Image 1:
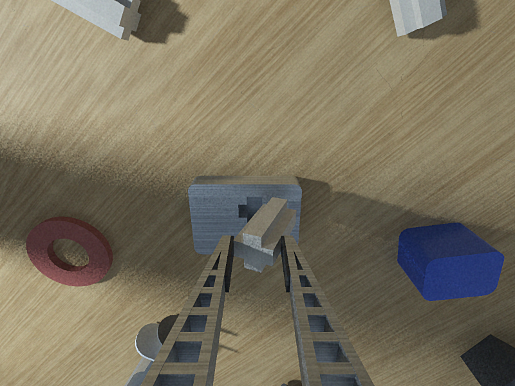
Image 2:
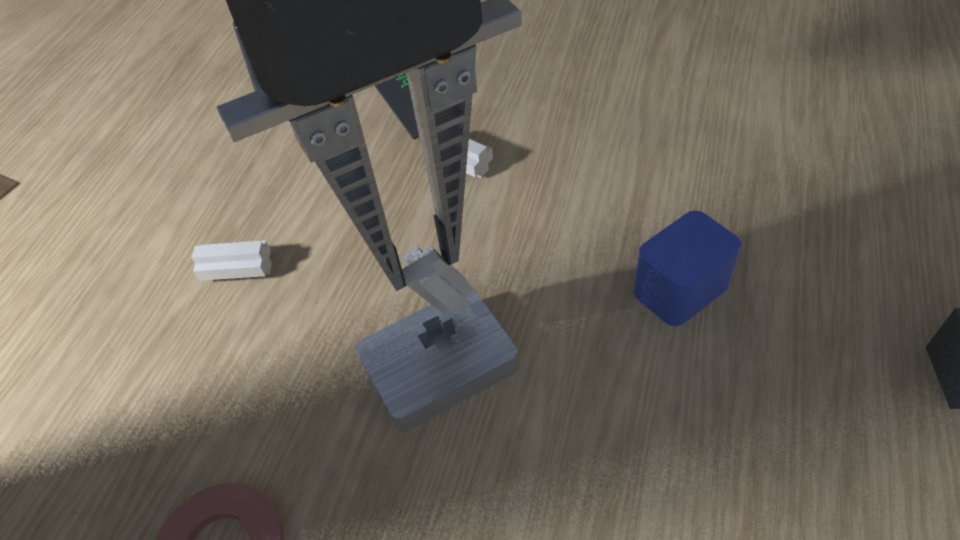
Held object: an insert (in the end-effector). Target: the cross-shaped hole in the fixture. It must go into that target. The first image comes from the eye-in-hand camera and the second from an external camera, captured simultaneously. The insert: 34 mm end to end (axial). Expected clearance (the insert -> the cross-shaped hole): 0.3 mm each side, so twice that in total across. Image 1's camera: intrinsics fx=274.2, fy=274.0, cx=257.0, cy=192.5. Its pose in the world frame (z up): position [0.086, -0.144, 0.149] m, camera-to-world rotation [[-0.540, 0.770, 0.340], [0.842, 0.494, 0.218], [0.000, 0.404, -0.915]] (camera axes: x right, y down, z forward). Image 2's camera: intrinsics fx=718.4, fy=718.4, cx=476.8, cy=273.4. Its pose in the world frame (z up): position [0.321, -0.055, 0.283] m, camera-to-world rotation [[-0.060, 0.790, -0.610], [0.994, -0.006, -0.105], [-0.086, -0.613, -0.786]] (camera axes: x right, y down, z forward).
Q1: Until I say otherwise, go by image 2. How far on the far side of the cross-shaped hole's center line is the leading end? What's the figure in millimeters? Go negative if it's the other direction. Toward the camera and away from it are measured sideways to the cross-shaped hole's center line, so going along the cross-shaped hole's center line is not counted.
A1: 9.0
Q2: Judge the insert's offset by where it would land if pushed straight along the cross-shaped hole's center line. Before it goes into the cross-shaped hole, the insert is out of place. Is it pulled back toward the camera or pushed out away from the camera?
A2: Pushed out
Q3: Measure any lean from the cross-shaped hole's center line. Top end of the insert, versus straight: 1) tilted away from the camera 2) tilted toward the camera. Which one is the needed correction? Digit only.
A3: 1
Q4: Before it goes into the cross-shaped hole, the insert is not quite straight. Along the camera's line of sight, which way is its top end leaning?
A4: Toward the camera
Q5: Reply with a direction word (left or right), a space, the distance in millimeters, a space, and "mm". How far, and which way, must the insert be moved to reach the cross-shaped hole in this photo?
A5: left 10.4 mm
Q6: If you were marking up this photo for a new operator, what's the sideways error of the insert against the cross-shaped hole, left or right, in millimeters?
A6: Right, 10.4 mm
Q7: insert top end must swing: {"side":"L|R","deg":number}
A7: {"side":"R","deg":21}
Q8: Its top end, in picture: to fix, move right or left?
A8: right
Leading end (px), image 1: [279, 213]
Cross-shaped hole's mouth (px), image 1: [254, 211]
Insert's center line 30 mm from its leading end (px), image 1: [256, 247]
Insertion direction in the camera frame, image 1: [0.00, -0.40, 0.91]
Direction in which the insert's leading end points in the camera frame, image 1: [0.38, -0.40, 0.84]
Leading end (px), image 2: [454, 296]
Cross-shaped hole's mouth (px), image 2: [438, 333]
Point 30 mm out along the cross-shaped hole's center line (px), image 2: [429, 293]
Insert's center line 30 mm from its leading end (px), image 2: [423, 269]
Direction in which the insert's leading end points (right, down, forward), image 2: [0.40, 0.39, 0.83]
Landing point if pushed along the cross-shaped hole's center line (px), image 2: [457, 312]
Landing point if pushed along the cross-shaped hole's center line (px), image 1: [277, 202]
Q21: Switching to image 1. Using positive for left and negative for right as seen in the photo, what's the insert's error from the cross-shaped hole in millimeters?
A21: -13.0 mm
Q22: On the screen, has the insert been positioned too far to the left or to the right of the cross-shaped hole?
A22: It has been positioned too far to the right.
